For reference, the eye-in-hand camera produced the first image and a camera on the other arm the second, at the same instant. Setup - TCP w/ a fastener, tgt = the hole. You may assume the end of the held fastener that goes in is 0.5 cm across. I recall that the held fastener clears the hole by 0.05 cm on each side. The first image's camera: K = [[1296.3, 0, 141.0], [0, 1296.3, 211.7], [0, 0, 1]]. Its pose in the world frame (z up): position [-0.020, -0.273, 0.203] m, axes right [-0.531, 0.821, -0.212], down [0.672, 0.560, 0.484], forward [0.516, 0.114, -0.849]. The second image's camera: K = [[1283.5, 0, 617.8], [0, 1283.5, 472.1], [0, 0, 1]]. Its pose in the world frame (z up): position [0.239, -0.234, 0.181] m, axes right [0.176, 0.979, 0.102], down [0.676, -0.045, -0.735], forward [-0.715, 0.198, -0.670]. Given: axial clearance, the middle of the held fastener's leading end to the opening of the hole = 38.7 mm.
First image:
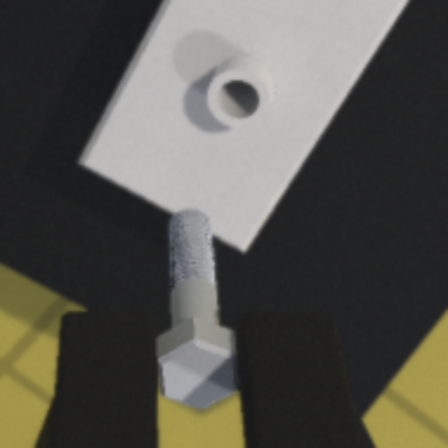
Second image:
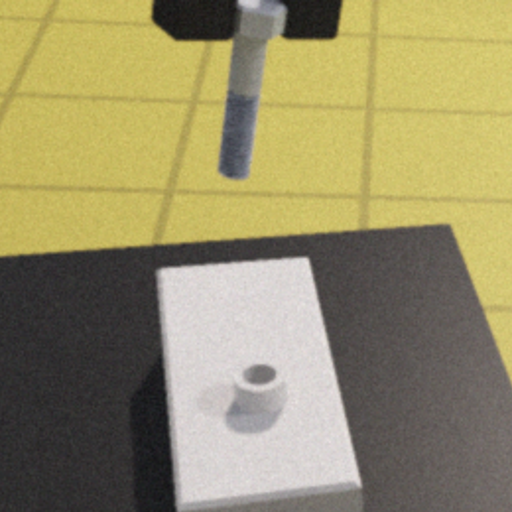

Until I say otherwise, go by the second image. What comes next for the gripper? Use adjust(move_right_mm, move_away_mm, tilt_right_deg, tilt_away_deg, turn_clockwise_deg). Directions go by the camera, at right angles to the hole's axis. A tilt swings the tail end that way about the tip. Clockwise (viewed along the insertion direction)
adjust(0.7, -1.3, -12, -3, 0)
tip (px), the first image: (189, 225)
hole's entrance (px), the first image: (238, 99)
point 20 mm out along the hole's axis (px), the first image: (215, 163)
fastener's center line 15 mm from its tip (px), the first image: (194, 302)
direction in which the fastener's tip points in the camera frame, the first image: [0.00, -0.53, 0.85]
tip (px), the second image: (233, 173)
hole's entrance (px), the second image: (259, 374)
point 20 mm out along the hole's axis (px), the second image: (249, 278)
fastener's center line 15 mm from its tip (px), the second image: (245, 81)
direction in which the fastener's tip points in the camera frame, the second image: [-0.28, 0.78, 0.56]
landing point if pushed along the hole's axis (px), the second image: (255, 370)
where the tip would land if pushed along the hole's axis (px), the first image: (239, 89)
